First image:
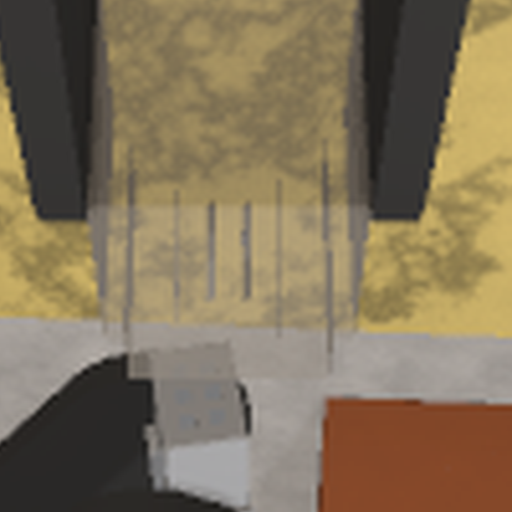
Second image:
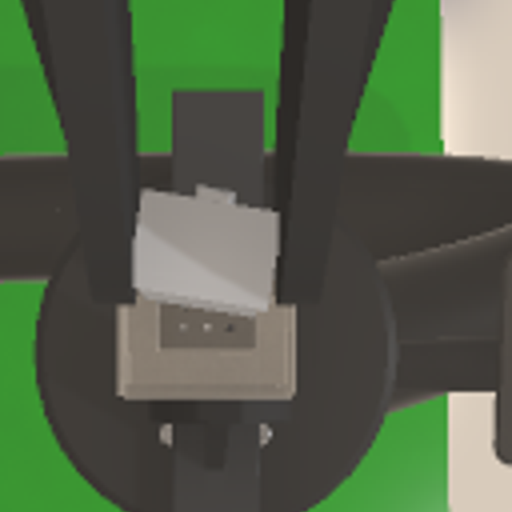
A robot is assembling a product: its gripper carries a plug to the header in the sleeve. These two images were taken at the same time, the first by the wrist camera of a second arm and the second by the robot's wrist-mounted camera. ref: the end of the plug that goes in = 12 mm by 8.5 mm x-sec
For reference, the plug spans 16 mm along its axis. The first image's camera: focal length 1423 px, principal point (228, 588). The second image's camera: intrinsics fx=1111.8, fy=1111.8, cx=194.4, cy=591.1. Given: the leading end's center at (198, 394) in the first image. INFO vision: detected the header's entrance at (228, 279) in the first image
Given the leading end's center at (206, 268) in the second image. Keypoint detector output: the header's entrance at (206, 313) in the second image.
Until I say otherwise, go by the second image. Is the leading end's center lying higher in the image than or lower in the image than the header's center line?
Higher

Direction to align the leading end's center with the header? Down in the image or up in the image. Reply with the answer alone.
Down

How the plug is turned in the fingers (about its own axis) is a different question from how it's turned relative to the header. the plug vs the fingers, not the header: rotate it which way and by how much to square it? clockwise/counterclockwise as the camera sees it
counterclockwise, 9.1°

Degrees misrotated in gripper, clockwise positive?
+9.1°

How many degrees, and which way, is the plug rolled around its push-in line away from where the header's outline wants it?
9.1° clockwise.

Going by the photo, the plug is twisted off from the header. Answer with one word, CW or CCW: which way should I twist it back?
CCW

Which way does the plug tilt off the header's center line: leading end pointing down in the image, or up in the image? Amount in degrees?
Up, 1.0°
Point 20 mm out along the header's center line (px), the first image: (228, 400)
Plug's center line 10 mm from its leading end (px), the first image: (201, 444)
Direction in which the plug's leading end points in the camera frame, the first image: [-0.02, -0.42, -0.91]
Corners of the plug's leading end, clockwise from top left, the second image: (158, 219), (267, 237), (254, 317), (145, 299)
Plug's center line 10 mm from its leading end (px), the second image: (205, 257)
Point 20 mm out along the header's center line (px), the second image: (207, 297)
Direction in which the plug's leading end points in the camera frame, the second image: [0.01, -0.18, 0.98]
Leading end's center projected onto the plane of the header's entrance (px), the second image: (206, 288)
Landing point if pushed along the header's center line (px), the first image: (193, 279)
